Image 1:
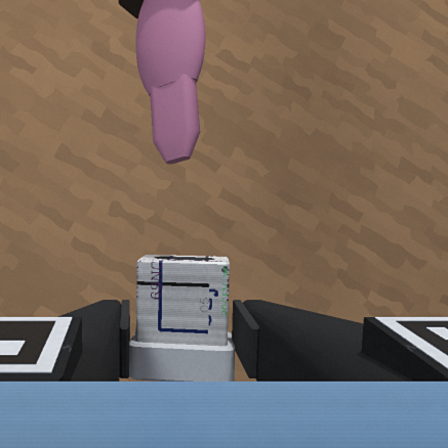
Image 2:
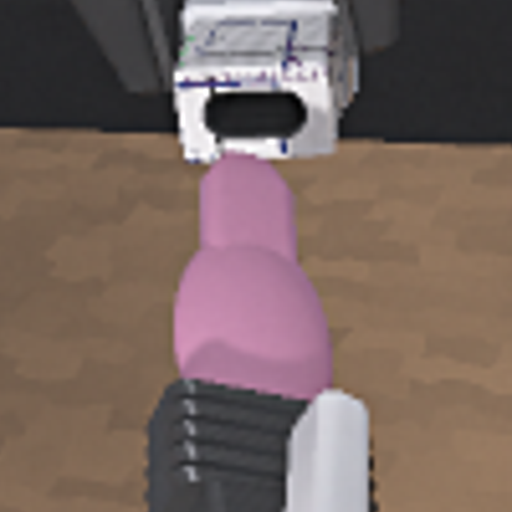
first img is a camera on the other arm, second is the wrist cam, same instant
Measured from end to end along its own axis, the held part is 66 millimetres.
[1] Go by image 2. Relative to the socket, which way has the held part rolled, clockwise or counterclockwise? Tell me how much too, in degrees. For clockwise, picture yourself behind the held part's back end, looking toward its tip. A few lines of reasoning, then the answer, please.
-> Across its tip, its midline runs from (222, 154) to (268, 165)
Matched to the socket, that would run from (221, 163) to (269, 157)
So it's rolled about 27° clockwise
Answer: Clockwise, 27°

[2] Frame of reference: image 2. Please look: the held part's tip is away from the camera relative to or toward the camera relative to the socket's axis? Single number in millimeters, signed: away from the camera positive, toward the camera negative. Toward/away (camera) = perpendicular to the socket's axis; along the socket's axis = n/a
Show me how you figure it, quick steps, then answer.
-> Image 2: tip at (245, 160), socket at (254, 114)
Image 1: tip at (177, 160), socket at (184, 258)
Let g be the gap along the axis, d the offset away from image 2's camera, and s the offset to the right in image 2
s ≈ 0.2 mm
In image 2 it looks 5.0 mm out along the axis: 0.44 g + 0.9 d = 5.0
In image 1 it looks 19.3 mm out along the axis: 1.0 g + 0.09 d + 0.03 s = 19.3
Solving: g = 19.7 mm, d = -4.1 mm
Answer: -4.1

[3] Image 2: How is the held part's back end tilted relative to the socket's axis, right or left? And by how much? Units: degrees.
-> Right, 10°

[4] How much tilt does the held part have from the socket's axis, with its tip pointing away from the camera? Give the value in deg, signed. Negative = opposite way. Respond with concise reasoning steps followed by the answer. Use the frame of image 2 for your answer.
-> Tip at (245, 160)
30 mm back along its center line: (255, 367)
If it were straight, that would be at (211, 304)
The difference has a component of 60.1 px away from the camera
At about 8.85 px/mm, that's 60.1 / 8.85 = 6.8 mm
Its back end leans asin(6.8 / 30) = 13° that way, so its tip points toward the camera
Answer: -13
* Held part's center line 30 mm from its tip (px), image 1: (168, 24)
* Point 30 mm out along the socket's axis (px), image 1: (187, 111)
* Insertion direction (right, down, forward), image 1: [-0.01, 1.00, 0.08]
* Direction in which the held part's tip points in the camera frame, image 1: [0.05, 0.98, -0.21]
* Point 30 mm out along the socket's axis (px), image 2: (225, 237)
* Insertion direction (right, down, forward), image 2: [-0.01, -0.47, 0.88]
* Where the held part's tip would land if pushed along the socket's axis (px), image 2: (262, 85)
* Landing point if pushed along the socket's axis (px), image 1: (176, 259)

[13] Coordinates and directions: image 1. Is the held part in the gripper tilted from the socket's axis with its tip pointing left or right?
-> Right

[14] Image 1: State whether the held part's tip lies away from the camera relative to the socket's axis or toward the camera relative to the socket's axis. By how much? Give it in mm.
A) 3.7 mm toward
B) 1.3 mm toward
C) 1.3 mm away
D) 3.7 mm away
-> A

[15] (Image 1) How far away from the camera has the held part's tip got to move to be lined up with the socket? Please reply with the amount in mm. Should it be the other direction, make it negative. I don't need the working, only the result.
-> 3.7
